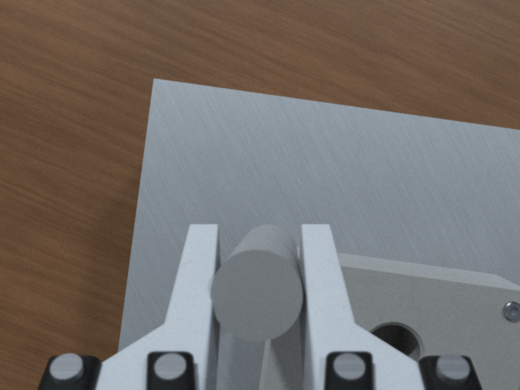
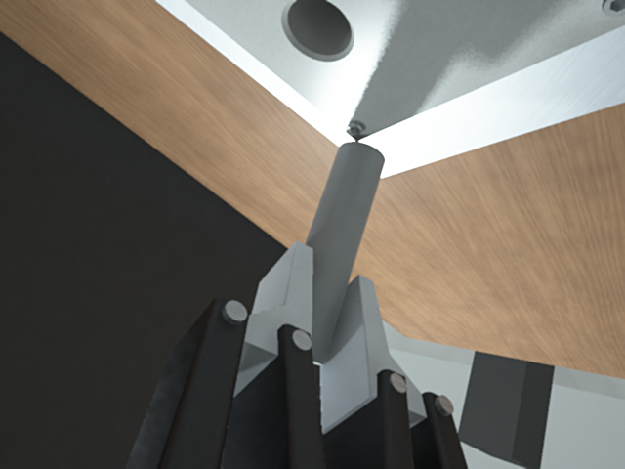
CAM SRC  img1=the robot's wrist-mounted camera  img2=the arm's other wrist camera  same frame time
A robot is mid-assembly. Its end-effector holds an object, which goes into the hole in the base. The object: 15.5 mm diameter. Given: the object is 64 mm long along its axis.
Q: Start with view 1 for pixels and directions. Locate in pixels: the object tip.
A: (268, 253)
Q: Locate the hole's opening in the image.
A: (392, 354)
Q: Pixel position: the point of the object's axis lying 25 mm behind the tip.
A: (265, 265)
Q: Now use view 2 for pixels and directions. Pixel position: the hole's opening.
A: (317, 31)
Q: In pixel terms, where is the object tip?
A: (361, 155)
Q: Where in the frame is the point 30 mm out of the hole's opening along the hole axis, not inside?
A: (269, 133)
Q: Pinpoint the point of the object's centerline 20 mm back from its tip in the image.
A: (343, 211)
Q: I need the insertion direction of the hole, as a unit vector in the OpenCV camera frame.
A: [0.33, -0.87, 0.35]
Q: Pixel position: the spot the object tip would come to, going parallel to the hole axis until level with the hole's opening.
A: (363, 150)
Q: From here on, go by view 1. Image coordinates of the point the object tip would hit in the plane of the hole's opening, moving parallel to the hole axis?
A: (268, 252)
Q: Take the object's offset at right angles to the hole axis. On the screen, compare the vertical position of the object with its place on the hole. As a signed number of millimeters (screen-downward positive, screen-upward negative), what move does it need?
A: +28.3 mm
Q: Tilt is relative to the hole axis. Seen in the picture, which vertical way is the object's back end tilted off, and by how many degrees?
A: Up, 2°
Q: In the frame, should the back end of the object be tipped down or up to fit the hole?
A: down
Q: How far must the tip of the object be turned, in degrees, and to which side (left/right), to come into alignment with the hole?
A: 3 degrees, left
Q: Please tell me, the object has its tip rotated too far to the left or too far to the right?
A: Too far to the right.
